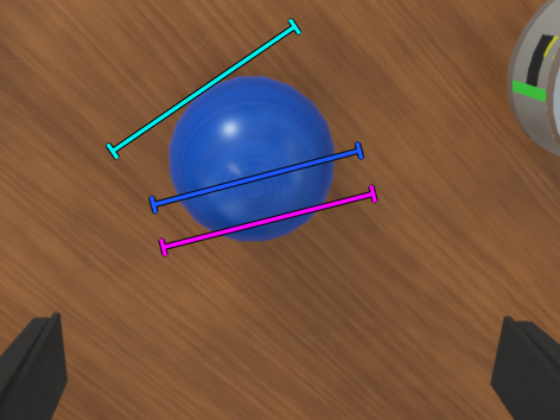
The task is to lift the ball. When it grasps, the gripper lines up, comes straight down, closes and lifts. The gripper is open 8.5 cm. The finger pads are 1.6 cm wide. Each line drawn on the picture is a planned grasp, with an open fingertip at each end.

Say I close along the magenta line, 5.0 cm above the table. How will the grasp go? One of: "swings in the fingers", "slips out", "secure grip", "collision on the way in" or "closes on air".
slips out
